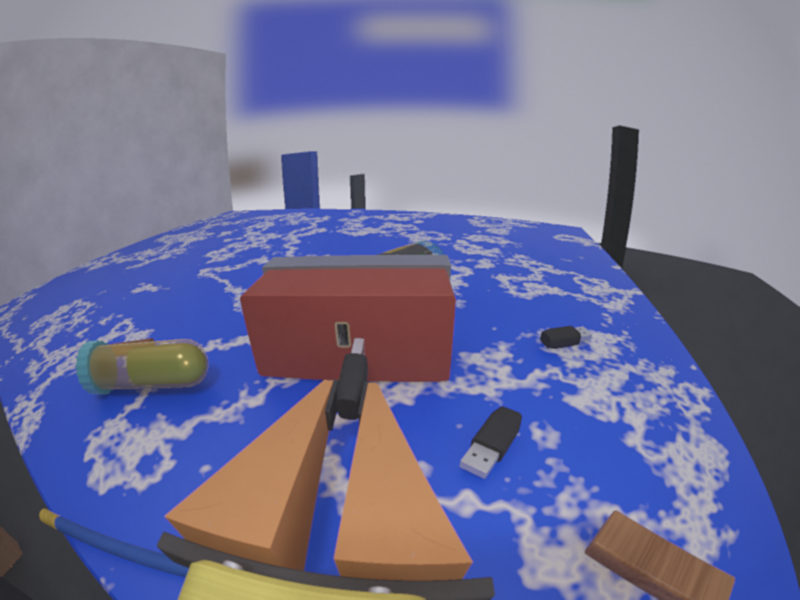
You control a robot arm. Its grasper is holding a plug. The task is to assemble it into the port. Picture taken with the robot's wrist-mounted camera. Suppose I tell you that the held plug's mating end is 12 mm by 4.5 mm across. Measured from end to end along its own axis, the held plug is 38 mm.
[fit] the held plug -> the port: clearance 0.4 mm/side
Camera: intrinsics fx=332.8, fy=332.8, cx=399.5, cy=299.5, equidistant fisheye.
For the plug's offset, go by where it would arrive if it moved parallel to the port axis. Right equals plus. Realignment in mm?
-10 mm
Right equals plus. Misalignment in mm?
10 mm
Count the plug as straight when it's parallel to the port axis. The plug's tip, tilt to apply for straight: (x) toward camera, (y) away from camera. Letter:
y
